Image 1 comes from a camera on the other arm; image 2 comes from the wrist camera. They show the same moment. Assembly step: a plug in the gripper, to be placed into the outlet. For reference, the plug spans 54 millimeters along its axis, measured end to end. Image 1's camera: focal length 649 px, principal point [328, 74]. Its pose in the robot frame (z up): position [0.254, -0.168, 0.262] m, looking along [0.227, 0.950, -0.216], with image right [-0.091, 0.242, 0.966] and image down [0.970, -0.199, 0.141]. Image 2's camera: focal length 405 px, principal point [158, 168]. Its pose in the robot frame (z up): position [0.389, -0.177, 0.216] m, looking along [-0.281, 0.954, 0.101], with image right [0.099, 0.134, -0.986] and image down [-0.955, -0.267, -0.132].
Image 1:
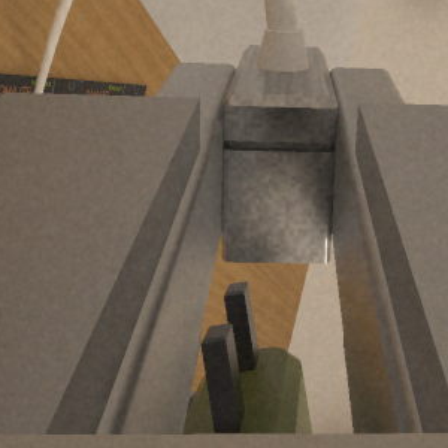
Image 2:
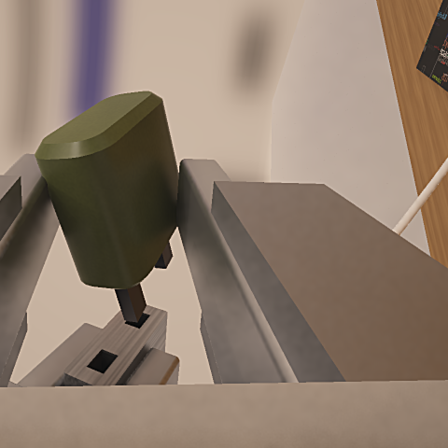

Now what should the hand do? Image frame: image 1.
Tilt the plug's rear end 10.0° left and 13.9° away from the camera, pivoting on its leading end. Roll it 2.5° clockwise, as seen from its rear end. Move the plug 8.6 mm right and 2.0 mm toward the camera. Then guide it straight in.
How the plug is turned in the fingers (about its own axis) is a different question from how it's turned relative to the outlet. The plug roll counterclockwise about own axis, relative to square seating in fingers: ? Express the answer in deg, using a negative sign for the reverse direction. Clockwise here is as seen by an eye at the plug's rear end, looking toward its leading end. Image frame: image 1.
-25.8
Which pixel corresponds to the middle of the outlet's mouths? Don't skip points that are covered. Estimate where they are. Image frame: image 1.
[278, 204]
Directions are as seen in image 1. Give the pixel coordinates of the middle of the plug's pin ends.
[227, 306]
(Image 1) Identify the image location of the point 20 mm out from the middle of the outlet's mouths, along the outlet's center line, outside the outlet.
[275, 310]
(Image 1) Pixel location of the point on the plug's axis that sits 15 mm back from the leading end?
[239, 390]
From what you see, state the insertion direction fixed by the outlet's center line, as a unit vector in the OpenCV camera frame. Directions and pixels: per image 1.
[0.04, -0.98, -0.22]
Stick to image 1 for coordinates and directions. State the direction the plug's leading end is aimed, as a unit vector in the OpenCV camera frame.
[-0.15, -0.99, 0.00]
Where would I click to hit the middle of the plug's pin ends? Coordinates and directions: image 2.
[151, 286]
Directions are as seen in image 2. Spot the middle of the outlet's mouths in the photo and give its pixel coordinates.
[121, 338]
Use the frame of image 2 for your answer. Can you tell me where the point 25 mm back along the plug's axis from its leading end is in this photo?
[131, 215]
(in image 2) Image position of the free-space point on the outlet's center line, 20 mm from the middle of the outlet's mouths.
[123, 282]
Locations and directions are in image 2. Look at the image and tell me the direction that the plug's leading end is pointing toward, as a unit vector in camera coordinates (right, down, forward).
[0.21, 0.89, 0.39]
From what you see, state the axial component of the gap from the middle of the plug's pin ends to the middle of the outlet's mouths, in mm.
20.4
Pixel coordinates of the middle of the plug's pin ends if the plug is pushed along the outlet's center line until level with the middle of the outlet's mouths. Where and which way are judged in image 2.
[148, 344]
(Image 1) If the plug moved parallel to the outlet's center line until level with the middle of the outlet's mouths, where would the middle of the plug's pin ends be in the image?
[228, 199]
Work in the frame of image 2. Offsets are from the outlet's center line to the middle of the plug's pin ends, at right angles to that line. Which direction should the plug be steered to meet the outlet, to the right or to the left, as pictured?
It should be steered to the left.
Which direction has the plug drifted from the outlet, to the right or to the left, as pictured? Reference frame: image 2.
It has drifted to the right.
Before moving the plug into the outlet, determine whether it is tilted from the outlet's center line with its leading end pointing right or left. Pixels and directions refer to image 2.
right
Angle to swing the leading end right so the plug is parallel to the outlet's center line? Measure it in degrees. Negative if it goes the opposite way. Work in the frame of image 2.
-15.5
